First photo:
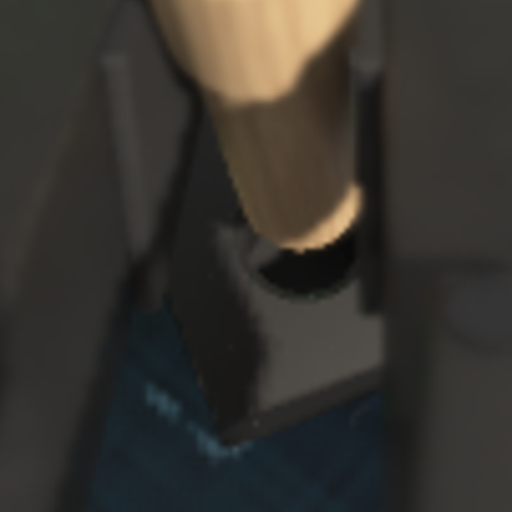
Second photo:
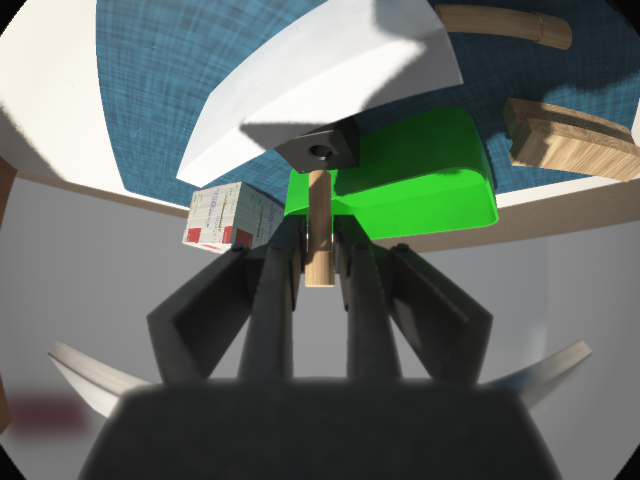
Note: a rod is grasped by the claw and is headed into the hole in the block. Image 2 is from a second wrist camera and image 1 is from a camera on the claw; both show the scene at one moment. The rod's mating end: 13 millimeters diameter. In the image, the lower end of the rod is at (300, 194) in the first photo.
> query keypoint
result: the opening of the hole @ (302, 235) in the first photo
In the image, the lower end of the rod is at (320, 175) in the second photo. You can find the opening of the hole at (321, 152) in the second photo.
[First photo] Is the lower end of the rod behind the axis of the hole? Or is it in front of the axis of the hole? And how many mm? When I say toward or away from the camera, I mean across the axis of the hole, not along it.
behind, 0.3 mm

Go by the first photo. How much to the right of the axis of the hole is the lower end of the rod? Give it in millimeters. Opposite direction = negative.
-0.8
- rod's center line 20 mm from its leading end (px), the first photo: (286, 129)
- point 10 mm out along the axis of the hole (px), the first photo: (305, 212)
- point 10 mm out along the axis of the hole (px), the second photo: (319, 166)
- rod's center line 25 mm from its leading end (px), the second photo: (320, 215)
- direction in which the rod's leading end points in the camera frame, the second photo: [0.00, -0.98, 0.21]
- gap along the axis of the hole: 15.9 mm
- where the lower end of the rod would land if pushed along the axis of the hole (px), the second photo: (322, 153)
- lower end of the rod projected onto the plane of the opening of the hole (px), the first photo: (296, 232)

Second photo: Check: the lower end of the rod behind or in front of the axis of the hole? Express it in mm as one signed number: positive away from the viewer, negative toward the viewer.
0.3
